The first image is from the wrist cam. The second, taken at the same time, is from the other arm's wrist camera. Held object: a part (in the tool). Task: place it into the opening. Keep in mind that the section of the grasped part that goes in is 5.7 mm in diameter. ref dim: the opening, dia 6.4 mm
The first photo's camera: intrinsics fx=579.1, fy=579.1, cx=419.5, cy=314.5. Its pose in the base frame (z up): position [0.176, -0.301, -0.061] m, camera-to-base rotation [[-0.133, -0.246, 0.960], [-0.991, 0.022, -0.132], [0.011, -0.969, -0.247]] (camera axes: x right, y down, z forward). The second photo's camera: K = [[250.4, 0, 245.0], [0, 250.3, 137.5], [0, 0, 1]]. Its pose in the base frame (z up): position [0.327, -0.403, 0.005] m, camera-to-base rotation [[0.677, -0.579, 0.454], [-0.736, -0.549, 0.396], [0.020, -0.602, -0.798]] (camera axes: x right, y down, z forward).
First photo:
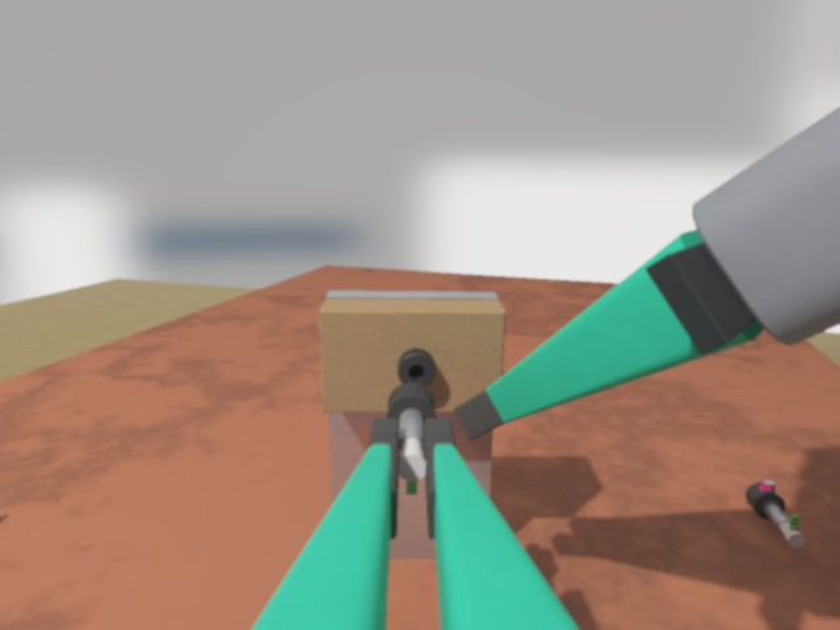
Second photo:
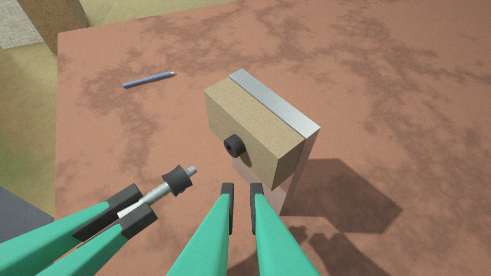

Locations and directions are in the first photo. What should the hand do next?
Move the part 2 mm to the right and 1 mm further from the camera. Then push it straight in.

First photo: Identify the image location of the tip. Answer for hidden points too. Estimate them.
[411, 396]

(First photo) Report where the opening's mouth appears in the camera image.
[416, 372]

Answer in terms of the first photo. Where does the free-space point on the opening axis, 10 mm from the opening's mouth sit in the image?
[416, 381]

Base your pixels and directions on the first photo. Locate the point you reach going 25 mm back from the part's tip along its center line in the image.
[411, 426]

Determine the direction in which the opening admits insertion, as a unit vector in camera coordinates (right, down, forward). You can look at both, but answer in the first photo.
[-0.02, -0.25, 0.97]

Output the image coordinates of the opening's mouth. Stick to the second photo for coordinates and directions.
[229, 149]

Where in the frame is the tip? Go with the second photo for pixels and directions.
[194, 168]

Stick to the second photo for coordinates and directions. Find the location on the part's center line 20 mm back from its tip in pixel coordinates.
[168, 186]

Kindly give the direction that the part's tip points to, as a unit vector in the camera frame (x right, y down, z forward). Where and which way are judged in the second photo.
[0.76, -0.51, 0.41]

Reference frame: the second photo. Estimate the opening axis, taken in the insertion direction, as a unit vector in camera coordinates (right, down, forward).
[0.76, -0.51, 0.41]

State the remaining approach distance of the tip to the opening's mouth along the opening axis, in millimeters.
28 mm

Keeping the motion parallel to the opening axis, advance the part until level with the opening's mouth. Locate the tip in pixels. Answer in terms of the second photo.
[227, 146]

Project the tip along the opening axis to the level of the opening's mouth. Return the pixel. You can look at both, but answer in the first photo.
[410, 370]

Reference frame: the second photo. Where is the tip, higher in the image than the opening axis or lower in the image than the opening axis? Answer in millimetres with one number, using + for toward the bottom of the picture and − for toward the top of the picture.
-2
